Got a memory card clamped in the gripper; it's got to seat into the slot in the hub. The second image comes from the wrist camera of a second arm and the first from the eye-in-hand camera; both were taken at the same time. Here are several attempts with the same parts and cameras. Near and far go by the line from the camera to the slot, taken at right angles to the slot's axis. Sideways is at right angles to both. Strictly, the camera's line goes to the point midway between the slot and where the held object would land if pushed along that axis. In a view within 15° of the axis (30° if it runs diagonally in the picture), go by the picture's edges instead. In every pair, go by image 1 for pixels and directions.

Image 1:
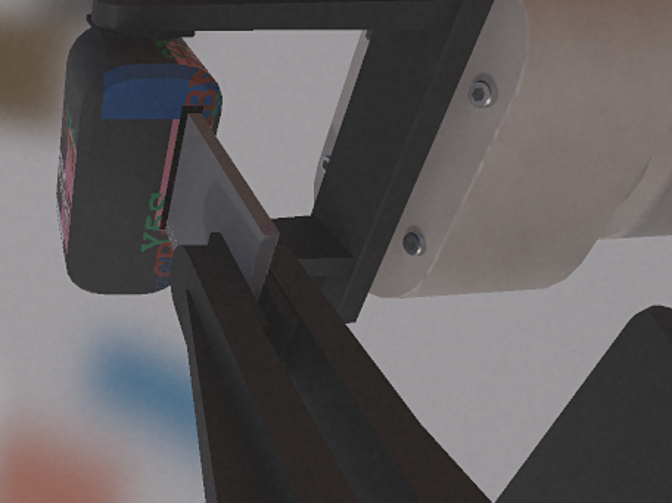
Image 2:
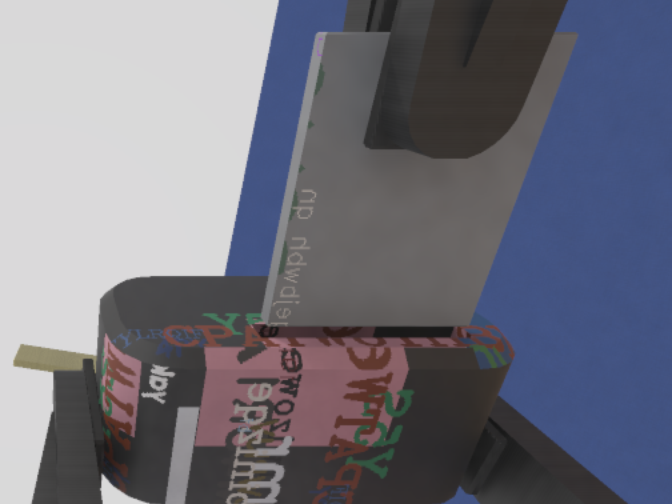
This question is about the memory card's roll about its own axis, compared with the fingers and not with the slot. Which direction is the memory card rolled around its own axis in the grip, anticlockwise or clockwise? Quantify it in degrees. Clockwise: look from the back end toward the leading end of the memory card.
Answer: 0°
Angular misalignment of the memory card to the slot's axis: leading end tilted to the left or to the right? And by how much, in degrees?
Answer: 0°
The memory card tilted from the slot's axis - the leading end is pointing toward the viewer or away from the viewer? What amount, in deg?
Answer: 0°
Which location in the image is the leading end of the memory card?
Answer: [181, 174]
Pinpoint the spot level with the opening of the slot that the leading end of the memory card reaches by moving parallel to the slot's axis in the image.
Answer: [180, 171]

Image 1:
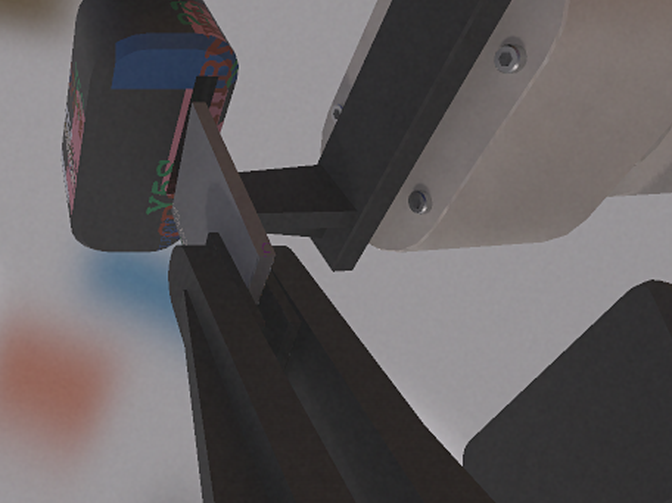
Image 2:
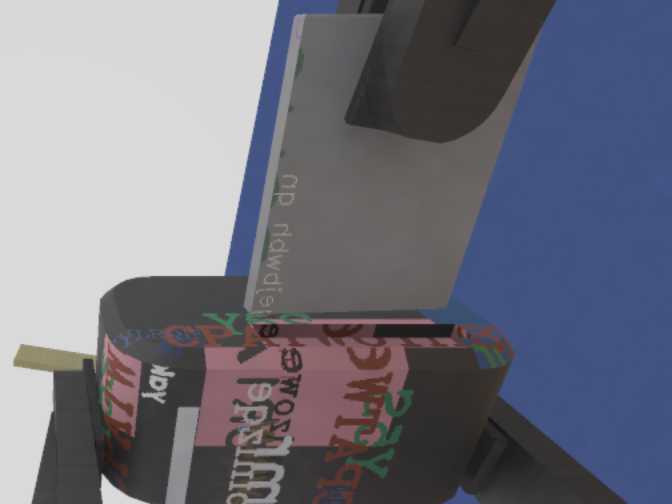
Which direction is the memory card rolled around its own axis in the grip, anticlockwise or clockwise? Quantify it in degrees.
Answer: Anticlockwise, 4°
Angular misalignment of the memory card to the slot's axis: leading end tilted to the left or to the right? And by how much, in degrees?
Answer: 0°
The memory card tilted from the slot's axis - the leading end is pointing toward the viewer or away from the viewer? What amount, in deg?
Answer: 0°
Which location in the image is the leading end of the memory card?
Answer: [187, 159]
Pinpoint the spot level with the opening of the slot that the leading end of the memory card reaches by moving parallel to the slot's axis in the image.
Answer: [183, 149]

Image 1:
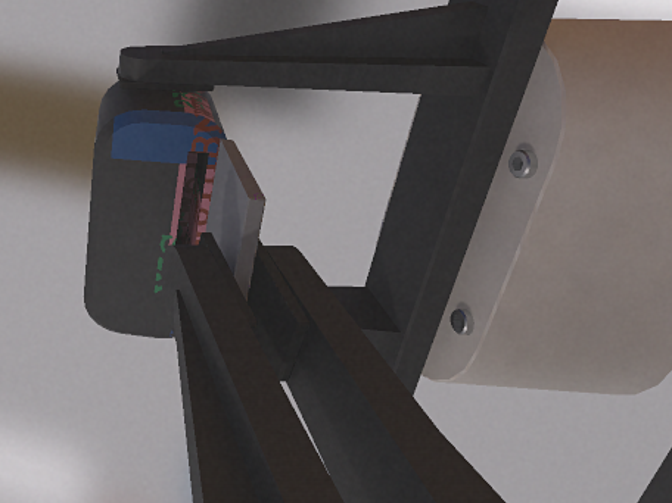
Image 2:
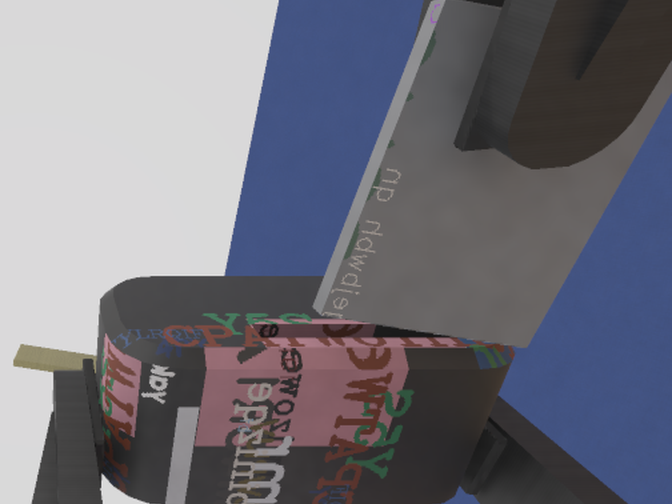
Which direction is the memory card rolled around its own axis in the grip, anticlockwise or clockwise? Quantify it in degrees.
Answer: Clockwise, 3°
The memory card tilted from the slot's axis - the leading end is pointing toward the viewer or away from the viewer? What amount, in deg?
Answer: Away, 9°
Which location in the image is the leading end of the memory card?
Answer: [215, 205]
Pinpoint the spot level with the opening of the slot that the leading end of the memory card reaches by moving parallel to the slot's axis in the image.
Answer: [214, 198]

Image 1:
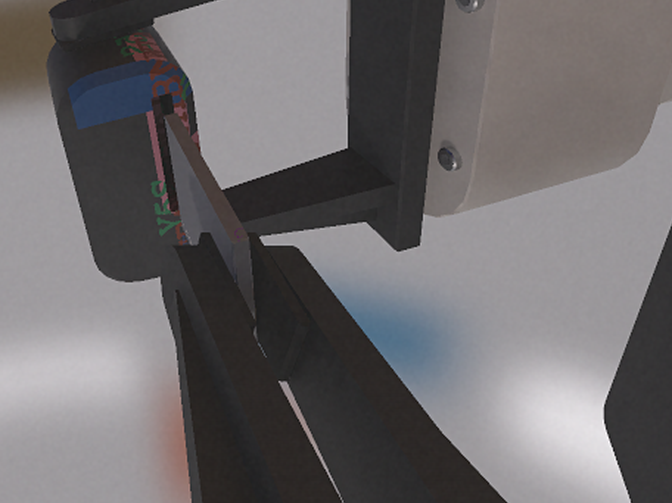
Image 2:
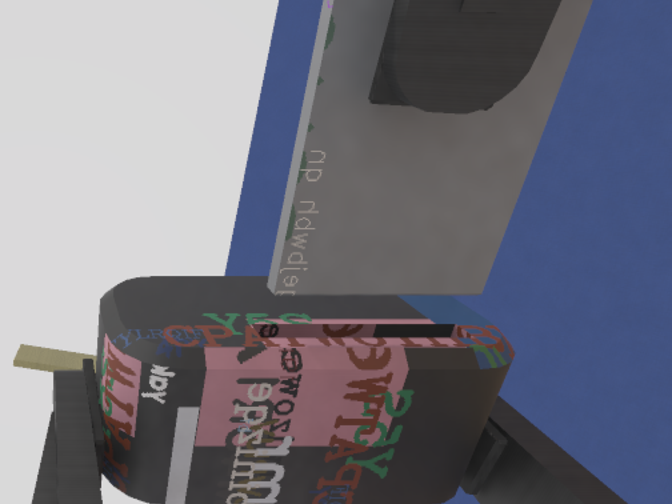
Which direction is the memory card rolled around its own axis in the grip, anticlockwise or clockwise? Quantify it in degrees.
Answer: Anticlockwise, 17°
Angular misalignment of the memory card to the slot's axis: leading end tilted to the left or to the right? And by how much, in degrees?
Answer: 0°
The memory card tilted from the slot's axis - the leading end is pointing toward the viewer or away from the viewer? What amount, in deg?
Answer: 0°
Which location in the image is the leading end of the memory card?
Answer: [179, 172]
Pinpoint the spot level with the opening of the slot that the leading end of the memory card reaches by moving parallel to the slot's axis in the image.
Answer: [171, 156]

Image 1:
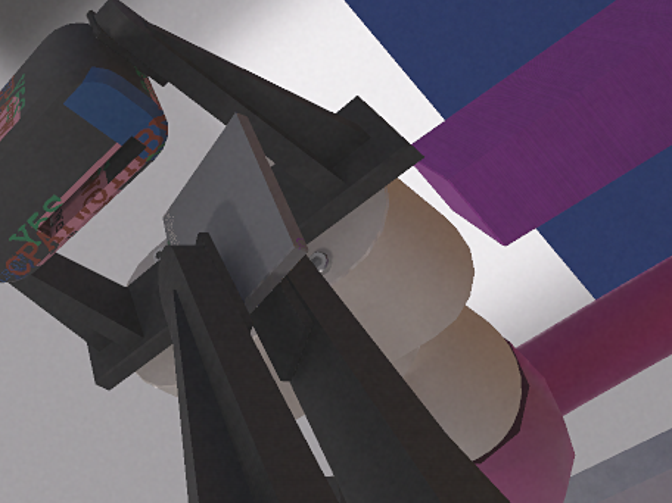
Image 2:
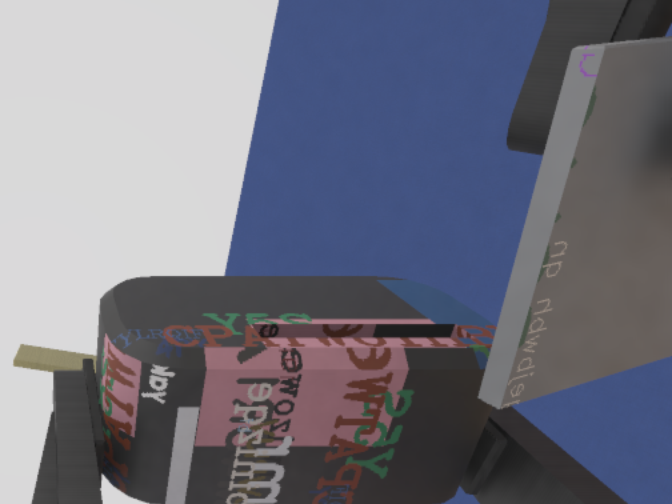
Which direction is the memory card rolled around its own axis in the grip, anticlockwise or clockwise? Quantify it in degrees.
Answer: Clockwise, 19°
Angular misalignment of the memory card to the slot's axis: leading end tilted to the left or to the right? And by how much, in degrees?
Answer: Right, 5°
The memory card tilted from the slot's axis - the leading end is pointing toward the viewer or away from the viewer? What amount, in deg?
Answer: 0°
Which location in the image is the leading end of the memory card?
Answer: [202, 169]
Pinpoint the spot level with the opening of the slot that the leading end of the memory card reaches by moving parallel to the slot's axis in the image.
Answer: [200, 165]
